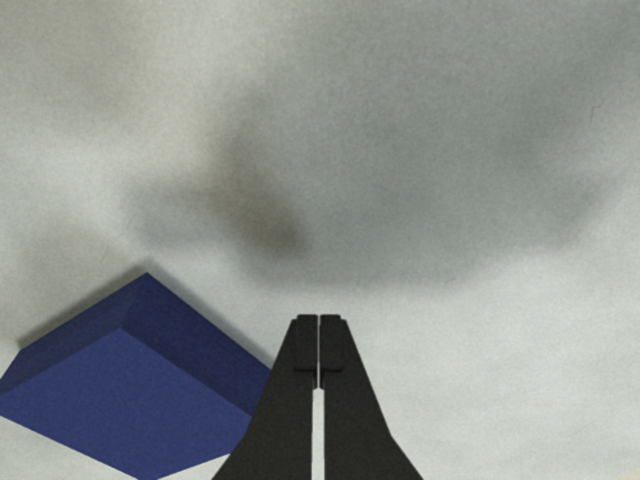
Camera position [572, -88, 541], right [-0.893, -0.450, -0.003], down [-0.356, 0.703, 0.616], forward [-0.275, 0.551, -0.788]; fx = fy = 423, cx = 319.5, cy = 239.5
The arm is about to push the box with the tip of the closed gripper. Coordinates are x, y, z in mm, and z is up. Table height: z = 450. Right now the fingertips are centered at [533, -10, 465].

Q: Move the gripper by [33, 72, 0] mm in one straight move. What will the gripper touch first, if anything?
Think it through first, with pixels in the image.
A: Path of the gripper's tip: [318, 324] to [136, 421]
Height above the table: 15 mm to 15 mm
After 29 mm, a finger hits the box at [210, 388].
Answer: The box

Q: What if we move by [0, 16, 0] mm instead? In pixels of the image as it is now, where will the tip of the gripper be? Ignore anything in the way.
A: [292, 357]
